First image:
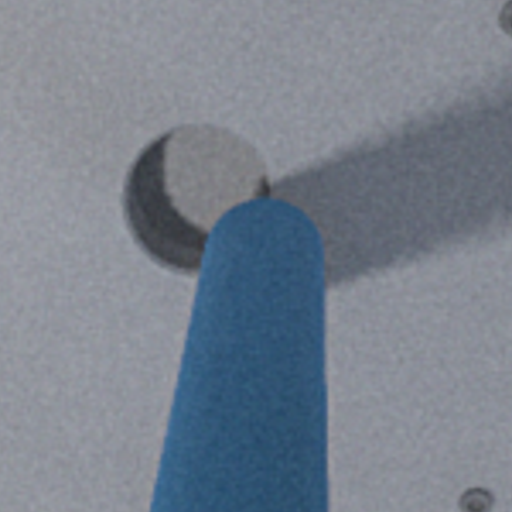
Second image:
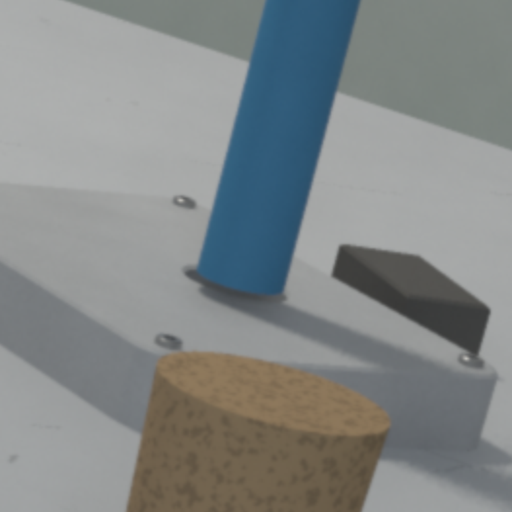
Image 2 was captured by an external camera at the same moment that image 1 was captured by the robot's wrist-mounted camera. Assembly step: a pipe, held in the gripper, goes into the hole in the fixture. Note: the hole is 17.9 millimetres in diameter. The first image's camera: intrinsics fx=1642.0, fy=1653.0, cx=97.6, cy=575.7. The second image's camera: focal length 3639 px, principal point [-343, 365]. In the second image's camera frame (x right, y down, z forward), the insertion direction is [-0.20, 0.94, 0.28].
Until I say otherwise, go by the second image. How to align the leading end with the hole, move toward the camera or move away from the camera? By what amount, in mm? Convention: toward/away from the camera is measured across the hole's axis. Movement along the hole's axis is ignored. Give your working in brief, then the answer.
The second image: leading end at [240, 279], hole at [236, 282]
The first image: leading end at [264, 257], hole at [198, 201]
Let g be the gap along the axis, d the offset away from the second image's camera, and s the offset to the right in the second image
s ≈ 0.4 mm
In the second image it looks 0.6 mm out along the axis: 0.97 g + 0.22 d = 0.6
In the first image it looks 9.6 mm across the axis (right is positive): -0.9 d + 0.43 s = 9.6
Solving: g = 3.0 mm, d = -10.5 mm
Final answer: Away, 10.5 mm

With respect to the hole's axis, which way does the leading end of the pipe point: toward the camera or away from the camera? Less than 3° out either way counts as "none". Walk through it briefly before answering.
Leading end at [240, 279]
30 mm back along its center line: [285, 106]
If it were straight, that would be at [285, 107]
The difference has a component of 0.0 px away from the camera
At about 1.08 px/mm, that's 0.0 / 1.08 = 0.0 mm
Its back end leans asin(0.0 / 30) = 0° that way
Final answer: none
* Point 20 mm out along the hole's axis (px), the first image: [187, 245]
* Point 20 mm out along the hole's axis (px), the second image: [266, 170]
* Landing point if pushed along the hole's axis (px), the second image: [235, 297]
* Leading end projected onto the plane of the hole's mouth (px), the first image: [264, 250]

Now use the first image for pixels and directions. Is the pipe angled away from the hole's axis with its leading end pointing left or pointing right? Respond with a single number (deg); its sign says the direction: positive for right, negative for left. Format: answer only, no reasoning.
0
